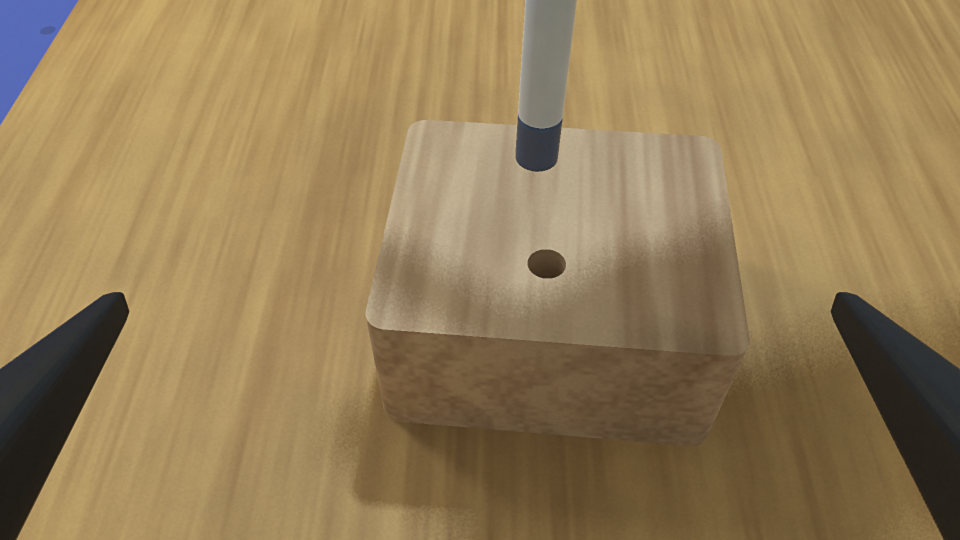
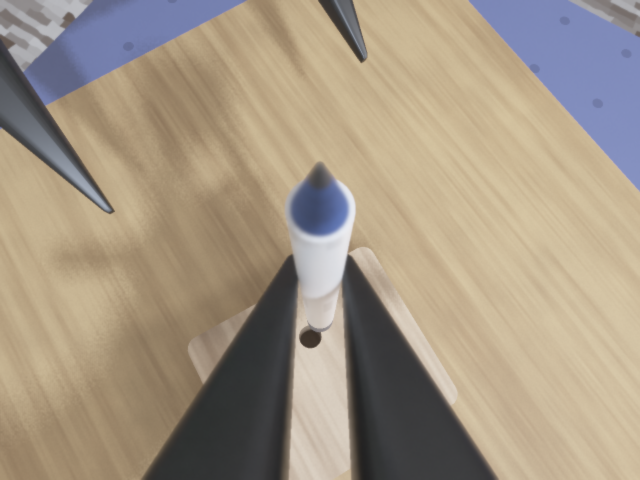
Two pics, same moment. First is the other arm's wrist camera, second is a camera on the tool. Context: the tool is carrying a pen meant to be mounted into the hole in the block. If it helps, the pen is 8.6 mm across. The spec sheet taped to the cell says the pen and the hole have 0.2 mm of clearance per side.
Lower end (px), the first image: [536, 160]
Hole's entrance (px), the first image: [546, 263]
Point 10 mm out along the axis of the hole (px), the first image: [549, 235]
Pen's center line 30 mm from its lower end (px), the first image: [548, 32]
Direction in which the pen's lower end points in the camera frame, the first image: [-0.01, 0.63, 0.78]
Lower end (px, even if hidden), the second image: [320, 319]
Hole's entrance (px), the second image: [310, 336]
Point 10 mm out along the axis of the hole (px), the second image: [310, 334]
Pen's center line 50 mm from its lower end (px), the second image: [320, 293]
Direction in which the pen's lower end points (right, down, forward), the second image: [0.00, 0.28, 0.96]
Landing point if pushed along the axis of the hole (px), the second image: [318, 329]
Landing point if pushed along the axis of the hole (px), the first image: [529, 265]

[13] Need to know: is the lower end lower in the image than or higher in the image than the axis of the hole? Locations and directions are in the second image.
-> Higher

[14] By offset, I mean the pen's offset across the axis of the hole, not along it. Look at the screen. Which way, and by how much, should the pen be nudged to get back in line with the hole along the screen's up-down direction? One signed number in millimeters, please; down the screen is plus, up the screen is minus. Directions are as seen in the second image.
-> +3 mm

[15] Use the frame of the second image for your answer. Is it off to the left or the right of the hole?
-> right

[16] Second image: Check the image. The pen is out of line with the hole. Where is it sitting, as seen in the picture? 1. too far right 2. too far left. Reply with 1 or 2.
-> 1

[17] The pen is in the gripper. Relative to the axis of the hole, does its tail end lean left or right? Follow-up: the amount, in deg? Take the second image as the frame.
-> Left, 1.2°

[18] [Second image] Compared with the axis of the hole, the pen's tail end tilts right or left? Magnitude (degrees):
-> Left, 1.2°

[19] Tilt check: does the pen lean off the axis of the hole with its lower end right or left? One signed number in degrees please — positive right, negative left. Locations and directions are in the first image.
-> -1.1
